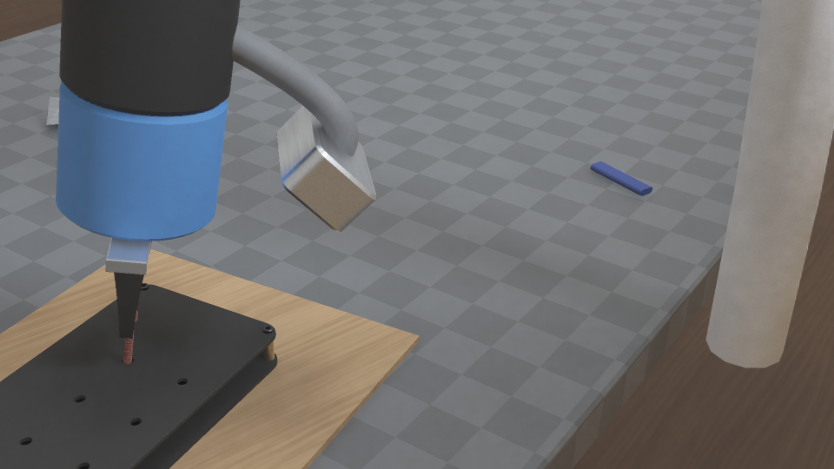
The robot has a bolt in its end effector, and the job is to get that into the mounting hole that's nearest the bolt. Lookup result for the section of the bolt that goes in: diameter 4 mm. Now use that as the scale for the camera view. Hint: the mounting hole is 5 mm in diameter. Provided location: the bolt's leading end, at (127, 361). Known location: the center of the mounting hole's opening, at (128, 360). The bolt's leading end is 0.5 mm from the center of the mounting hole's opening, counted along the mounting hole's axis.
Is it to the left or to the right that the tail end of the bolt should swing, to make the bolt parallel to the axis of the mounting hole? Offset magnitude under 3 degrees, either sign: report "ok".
Left

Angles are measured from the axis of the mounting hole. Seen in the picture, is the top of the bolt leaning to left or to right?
right

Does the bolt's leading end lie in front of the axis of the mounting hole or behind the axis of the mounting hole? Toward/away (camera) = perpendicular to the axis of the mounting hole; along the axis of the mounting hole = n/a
In front

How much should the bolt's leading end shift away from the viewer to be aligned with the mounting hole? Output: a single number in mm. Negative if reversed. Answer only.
+1.6

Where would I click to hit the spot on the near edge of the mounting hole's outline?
(128, 363)

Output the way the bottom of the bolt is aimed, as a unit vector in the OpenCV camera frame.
[-0.18, 0.88, 0.43]

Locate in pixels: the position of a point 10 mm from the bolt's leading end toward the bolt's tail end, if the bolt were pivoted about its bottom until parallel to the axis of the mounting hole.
(124, 344)

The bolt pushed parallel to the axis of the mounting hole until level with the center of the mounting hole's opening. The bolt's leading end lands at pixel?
(127, 362)
